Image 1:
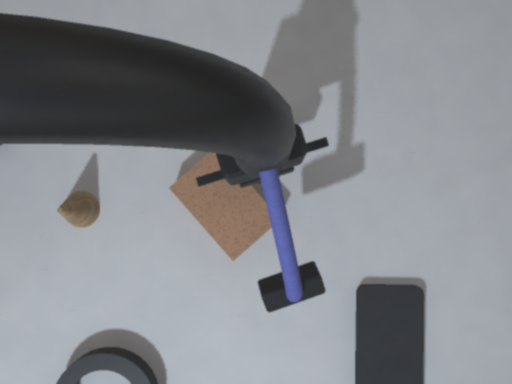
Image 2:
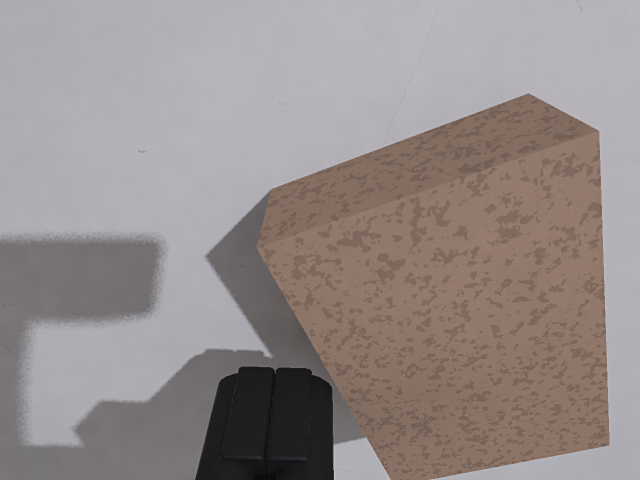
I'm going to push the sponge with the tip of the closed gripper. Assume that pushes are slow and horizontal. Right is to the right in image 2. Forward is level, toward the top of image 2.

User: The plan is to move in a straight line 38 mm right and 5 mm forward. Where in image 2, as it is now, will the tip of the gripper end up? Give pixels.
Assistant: [406, 384]

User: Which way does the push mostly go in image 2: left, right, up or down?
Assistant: right

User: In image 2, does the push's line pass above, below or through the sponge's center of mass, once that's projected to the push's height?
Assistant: Below it

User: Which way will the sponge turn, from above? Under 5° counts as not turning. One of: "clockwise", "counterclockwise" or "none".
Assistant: counterclockwise
